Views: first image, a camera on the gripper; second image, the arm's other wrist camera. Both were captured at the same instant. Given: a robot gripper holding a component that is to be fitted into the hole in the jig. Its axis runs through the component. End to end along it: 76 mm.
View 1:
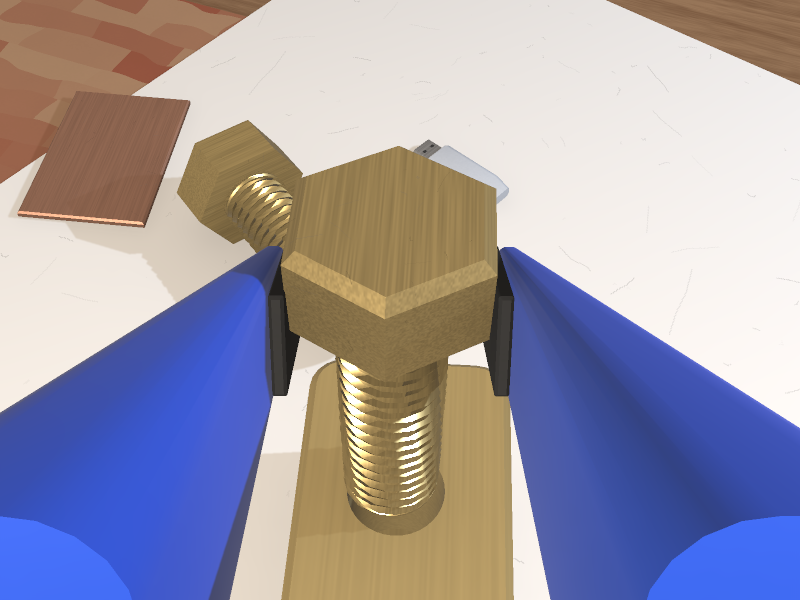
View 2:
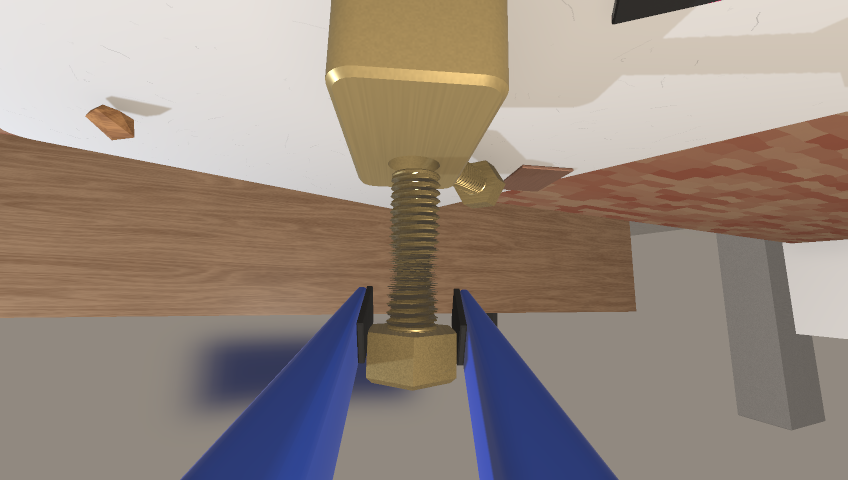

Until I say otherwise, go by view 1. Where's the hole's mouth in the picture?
[395, 489]
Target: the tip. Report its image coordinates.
[391, 476]
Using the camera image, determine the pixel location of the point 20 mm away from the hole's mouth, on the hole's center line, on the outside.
[396, 442]
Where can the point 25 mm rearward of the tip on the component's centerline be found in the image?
[391, 409]
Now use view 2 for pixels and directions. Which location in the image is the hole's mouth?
[414, 165]
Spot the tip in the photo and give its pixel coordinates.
[416, 175]
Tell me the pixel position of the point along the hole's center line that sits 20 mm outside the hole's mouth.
[412, 214]
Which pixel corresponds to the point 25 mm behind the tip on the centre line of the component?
[414, 237]
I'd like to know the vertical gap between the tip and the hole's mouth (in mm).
4 mm
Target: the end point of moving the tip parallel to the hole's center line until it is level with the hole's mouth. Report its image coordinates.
[416, 166]
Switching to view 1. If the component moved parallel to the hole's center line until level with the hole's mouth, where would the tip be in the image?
[391, 484]
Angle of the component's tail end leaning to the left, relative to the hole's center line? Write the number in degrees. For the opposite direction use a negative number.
0
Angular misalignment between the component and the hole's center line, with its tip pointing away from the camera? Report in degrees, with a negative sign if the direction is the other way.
-2
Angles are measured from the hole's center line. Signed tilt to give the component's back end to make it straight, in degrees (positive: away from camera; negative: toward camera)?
-2°
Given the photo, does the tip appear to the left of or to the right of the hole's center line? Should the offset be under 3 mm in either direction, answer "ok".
ok
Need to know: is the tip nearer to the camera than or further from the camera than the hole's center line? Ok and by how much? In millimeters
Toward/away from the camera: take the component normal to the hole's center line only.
Further, 1 mm
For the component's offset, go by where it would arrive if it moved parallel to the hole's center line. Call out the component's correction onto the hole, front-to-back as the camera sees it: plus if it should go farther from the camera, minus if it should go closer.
-1 mm
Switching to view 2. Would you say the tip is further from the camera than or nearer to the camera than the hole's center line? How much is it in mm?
Further, 1 mm
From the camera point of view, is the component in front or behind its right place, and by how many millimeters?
Behind, 1 mm
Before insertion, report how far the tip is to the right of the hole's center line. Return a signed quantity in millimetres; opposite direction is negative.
1
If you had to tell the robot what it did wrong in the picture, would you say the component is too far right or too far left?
I'd say it's too far right.
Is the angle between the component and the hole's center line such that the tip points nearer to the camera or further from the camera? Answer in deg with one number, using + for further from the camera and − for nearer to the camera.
-2
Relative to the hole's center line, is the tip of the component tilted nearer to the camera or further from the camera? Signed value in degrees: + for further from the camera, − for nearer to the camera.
-2
